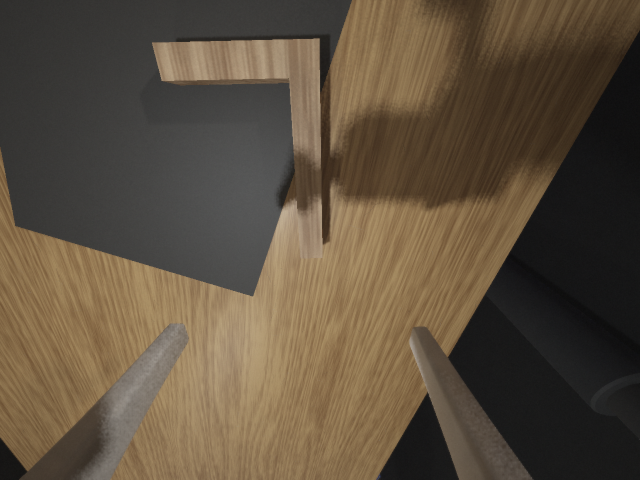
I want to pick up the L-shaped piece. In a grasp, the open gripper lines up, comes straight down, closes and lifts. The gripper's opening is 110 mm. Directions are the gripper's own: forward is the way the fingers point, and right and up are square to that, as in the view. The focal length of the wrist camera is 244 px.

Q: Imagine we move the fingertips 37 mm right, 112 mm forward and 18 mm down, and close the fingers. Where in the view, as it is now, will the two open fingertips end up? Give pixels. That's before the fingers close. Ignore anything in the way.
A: (290, 252) and (408, 253)

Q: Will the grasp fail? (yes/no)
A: yes

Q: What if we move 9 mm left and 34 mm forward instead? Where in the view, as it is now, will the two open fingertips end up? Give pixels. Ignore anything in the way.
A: (200, 288) and (378, 291)

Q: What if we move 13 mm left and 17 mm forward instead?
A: (177, 307) and (376, 310)

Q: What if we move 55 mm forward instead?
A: (226, 269) and (384, 271)

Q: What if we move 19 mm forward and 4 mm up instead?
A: (202, 299) and (400, 301)
